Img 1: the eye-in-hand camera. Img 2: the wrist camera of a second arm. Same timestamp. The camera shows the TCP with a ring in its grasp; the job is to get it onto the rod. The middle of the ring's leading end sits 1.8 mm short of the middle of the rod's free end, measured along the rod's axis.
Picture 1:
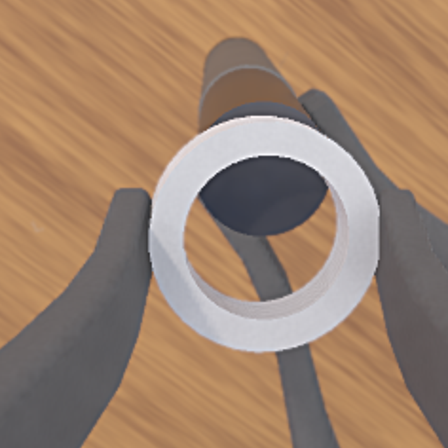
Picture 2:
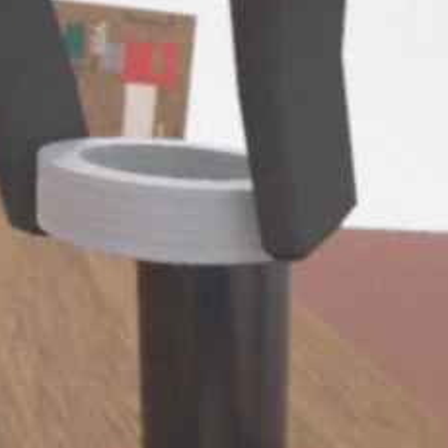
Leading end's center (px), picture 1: (259, 225)
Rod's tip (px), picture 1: (263, 169)
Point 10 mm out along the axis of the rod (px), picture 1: (267, 184)
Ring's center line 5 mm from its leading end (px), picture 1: (264, 233)
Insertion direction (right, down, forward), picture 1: [-0.05, -0.15, 0.99]
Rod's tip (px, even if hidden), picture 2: (214, 231)
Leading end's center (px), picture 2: (173, 227)
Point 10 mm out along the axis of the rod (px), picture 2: (214, 150)
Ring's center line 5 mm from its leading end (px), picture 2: (176, 185)
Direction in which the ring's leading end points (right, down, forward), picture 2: [-0.09, 0.92, 0.38]
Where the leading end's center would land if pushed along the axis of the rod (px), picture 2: (173, 242)
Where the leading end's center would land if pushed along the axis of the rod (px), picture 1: (259, 222)

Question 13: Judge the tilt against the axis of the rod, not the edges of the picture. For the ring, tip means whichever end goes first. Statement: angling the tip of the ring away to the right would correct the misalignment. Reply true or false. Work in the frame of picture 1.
true

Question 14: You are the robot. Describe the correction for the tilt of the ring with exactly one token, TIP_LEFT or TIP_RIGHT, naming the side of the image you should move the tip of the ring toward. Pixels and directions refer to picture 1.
TIP_RIGHT

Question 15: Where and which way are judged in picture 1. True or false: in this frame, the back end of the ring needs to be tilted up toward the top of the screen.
False

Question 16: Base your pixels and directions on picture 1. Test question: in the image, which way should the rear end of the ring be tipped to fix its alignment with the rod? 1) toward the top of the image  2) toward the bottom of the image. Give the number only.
2

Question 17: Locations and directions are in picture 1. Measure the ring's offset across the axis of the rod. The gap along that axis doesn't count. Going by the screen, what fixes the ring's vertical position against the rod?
Bring it higher

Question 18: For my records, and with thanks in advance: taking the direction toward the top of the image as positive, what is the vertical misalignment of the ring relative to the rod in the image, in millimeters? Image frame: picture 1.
-7.8 mm
